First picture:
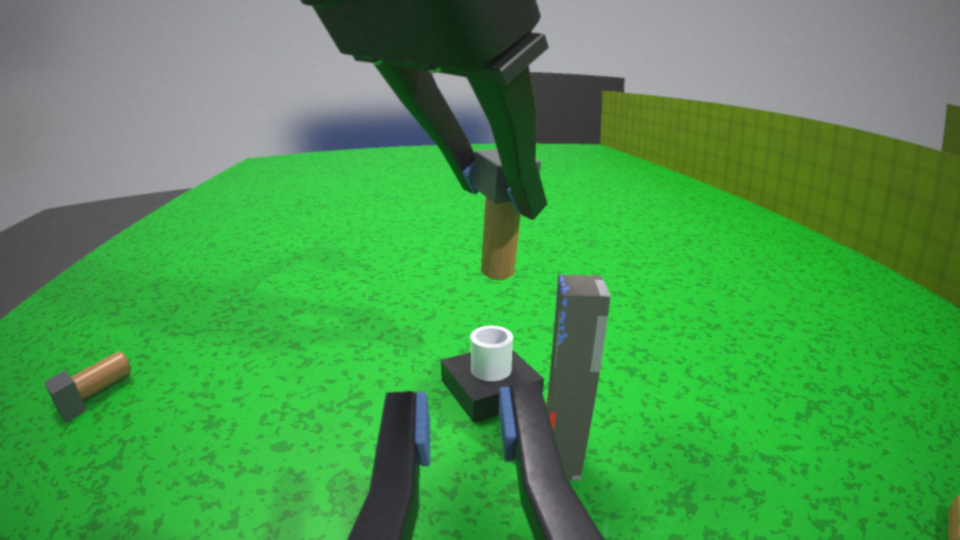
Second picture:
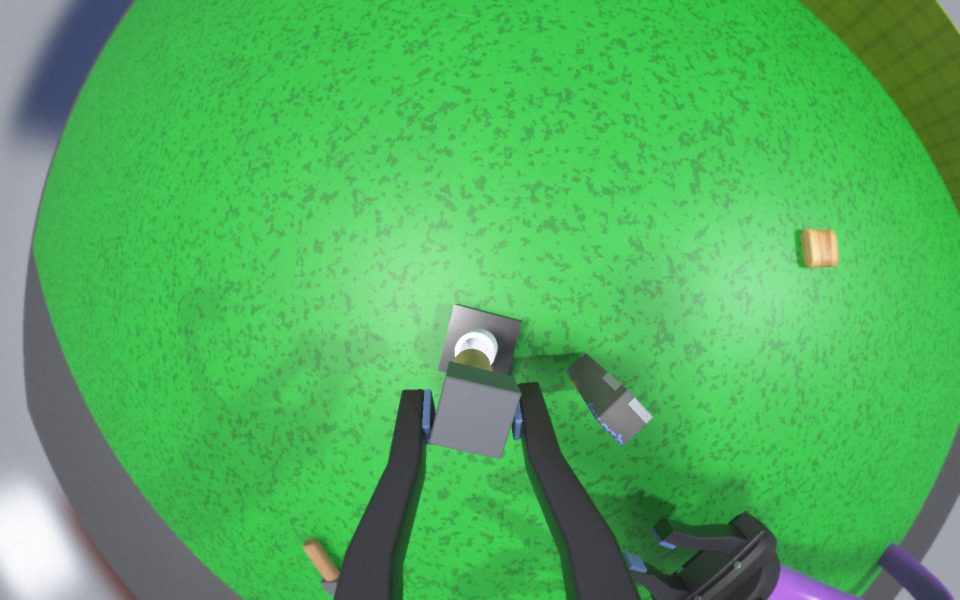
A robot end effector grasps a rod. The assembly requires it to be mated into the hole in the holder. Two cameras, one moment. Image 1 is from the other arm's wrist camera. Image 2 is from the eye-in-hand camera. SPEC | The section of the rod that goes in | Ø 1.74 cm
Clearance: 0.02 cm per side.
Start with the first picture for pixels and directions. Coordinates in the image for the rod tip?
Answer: (497, 273)
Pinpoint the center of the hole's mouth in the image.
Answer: (491, 335)
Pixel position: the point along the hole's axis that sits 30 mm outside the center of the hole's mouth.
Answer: (492, 286)
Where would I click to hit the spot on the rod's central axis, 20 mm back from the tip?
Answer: (500, 238)
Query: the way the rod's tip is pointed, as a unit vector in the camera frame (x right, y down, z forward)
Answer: [-0.05, 0.86, 0.51]
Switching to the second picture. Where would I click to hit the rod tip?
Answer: (471, 366)
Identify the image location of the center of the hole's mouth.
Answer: (474, 352)
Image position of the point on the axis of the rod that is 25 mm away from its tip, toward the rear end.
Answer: (472, 382)
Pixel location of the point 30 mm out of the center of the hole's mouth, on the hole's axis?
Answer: (467, 363)
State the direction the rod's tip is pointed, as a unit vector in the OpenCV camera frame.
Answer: [-0.04, -0.07, 1.00]
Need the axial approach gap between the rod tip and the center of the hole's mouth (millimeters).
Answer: 38.1
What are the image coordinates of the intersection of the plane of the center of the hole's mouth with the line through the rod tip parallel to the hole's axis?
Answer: (480, 352)
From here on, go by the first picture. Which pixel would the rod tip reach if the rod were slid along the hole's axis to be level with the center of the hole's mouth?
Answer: (495, 338)
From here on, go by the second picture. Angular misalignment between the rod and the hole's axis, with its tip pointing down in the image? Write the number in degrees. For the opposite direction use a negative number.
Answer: -3.0
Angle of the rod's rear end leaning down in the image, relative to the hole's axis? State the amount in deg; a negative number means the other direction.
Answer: 3.0
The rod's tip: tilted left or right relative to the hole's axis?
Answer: Left
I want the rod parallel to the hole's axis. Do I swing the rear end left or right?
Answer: Left
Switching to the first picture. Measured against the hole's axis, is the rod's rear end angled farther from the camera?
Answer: No
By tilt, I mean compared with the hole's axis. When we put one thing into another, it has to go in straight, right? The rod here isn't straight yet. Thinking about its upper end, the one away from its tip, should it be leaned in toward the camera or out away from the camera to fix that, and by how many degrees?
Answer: Out away from the camera, 8.1 degrees.
